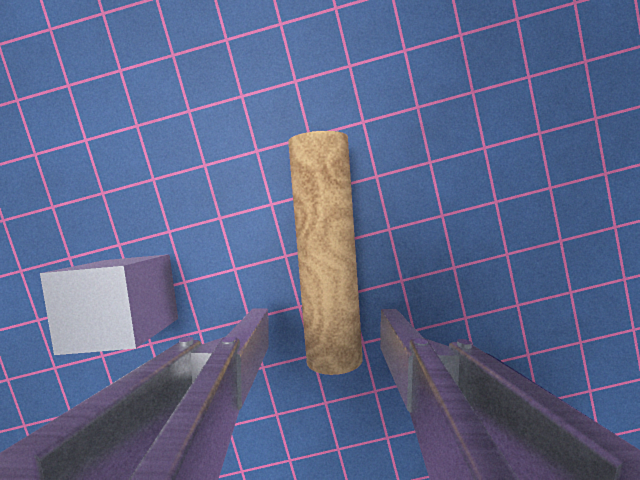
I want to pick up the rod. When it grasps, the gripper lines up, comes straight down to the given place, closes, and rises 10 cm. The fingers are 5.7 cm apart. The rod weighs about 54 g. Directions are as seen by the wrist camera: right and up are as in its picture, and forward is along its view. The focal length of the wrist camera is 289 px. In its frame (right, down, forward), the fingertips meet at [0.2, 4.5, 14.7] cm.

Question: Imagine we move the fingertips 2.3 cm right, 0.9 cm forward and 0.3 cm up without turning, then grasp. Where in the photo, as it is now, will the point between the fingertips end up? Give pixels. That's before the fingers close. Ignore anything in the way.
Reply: [366, 317]

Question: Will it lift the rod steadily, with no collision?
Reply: No

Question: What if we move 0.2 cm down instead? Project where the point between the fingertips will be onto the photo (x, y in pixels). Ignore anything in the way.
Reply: [324, 333]

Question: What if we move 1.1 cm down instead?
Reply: [324, 350]

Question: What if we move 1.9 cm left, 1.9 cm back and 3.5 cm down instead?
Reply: [283, 419]
